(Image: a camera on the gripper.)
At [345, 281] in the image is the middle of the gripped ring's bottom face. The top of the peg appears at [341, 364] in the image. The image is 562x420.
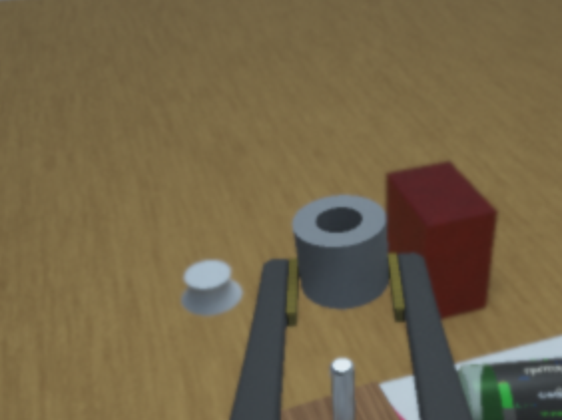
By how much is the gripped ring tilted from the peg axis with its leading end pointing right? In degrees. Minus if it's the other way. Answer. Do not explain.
2.6
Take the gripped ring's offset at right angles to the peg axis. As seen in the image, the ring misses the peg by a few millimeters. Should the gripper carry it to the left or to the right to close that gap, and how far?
To the left, 2 mm
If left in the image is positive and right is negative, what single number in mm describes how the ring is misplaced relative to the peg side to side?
-2 mm
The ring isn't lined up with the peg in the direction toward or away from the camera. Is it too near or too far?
Too near
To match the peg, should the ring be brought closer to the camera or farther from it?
Farther
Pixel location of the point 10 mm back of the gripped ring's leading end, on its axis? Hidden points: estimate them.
[341, 249]
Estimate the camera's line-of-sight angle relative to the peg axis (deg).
45.5°
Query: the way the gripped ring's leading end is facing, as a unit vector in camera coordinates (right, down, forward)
[0.08, 0.78, 0.62]
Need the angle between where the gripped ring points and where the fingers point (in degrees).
88.8°
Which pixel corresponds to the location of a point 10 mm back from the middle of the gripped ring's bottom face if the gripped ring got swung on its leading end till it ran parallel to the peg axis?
[343, 249]
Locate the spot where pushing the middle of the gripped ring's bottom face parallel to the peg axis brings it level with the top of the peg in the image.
[348, 372]
